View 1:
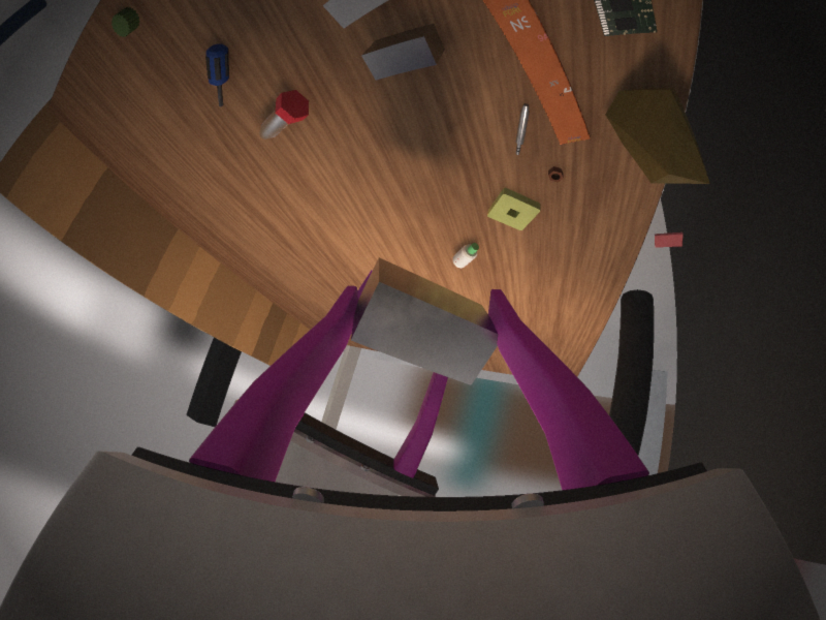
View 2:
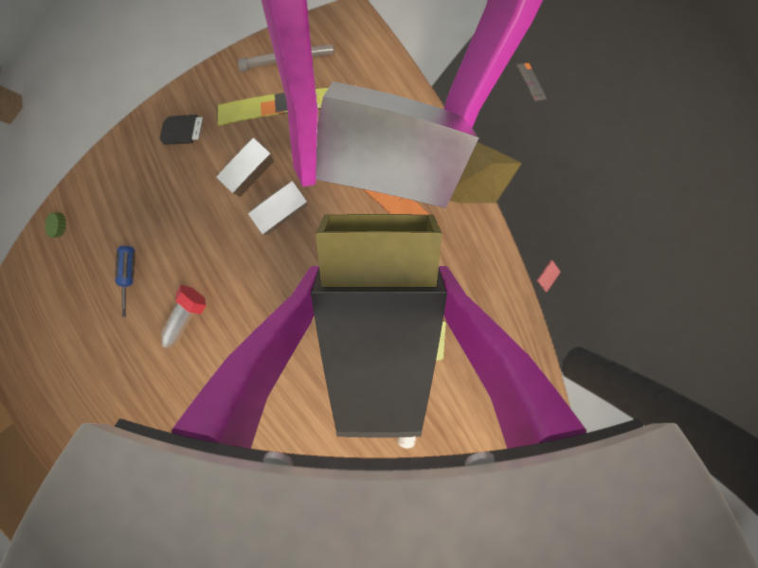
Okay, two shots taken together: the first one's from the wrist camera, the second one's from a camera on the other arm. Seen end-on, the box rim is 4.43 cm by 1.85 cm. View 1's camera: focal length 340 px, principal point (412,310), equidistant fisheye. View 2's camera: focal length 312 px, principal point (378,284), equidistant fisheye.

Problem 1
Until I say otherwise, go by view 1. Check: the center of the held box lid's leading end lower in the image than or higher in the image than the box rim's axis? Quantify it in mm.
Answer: 5.8 mm higher

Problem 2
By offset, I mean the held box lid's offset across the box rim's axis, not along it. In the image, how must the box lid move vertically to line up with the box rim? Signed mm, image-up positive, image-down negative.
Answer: -5.8 mm

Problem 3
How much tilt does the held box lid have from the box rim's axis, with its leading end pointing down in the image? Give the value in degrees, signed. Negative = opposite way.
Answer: -19.9

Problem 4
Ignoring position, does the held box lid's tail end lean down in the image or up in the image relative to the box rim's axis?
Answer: Down

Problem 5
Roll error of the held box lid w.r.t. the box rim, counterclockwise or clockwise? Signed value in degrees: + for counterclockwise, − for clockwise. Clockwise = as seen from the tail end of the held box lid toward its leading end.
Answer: 2.0

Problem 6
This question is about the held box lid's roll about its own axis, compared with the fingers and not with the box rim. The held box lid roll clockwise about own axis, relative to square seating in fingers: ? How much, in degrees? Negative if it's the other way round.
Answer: 26.6
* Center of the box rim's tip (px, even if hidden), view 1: (412,315)
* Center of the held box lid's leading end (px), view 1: (419,305)
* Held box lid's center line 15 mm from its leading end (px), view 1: (424,320)
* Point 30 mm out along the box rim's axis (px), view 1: (411,322)
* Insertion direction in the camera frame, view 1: [0.01, -0.07, 1.00]
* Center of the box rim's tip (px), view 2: (378,222)
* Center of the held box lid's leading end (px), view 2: (379,176)
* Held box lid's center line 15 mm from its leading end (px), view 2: (390,141)
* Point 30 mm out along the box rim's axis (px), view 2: (378,142)
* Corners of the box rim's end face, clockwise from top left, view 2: (324,214), (433,214), (442,233), (315,233)
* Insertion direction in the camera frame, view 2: [0.00, 0.84, 0.55]
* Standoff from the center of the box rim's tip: 15.9 mm
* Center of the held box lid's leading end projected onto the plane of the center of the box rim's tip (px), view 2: (379,216)
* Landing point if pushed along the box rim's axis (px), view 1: (419,303)

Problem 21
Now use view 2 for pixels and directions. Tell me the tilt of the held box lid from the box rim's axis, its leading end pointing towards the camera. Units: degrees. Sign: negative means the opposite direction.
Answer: -15.0

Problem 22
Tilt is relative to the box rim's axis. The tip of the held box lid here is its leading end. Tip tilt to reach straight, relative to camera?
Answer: 15.0° toward the camera.
